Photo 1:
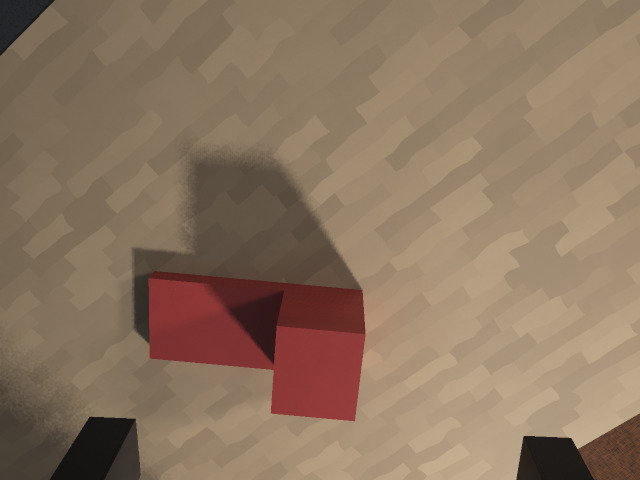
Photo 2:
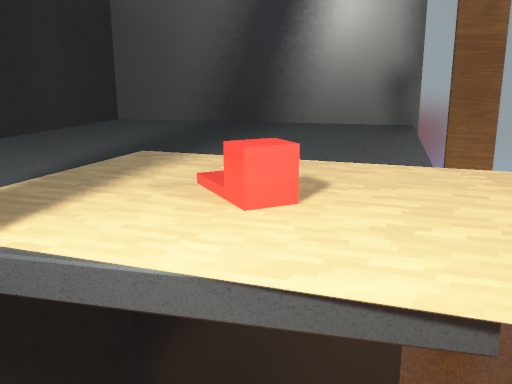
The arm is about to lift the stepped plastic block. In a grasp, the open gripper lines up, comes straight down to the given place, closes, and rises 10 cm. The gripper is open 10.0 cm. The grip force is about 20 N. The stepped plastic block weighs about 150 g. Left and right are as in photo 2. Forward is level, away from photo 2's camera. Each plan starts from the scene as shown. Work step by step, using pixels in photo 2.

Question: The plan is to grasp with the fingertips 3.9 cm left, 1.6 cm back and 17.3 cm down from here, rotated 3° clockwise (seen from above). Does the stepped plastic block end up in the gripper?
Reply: Open fingertips: [260, 164] and [313, 184]
Their height above the table: 2.4 cm
Way in: clear.
The fingers overlap it by 3.0 cm from their tips.
Width at the pads: 4.4 cm
Once gripped, the pads press on it head-on.
Weight: about 150 g
Center of mass: [253, 175], 2.8 cm horizontally from the middle of where it's gripped
The pads can hold that.
Answer: Yes.

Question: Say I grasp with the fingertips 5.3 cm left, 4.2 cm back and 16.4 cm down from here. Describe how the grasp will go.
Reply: Open fingertips: [243, 160] and [302, 179]
Their height above the table: 3.3 cm
Way in: clear.
The fingers overlap it by 2.1 cm from their tips.
Width at the pads: 4.4 cm
Once gripped, the pads press on it head-on.
Weight: about 150 g
Center of mass: [253, 175], 1.6 cm horizontally from the middle of where it's gripped
The pads can hold that.
Answer: It's held firmly, and lifts cleanly.

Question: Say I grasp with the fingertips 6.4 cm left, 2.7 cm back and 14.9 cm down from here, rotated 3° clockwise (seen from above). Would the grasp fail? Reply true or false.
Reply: Open fingertips: [234, 141] and [285, 157]
Their height above the table: 4.8 cm
Way in: clear.
The fingers overlap it by 0.5 cm from their tips.
Width at the pads: 4.4 cm
Once gripped, the pads press on it head-on.
Weight: about 150 g
Center of mass: [253, 175], 1.6 cm horizontally from the middle of where it's gripped
The pads can hold that.
Answer: false
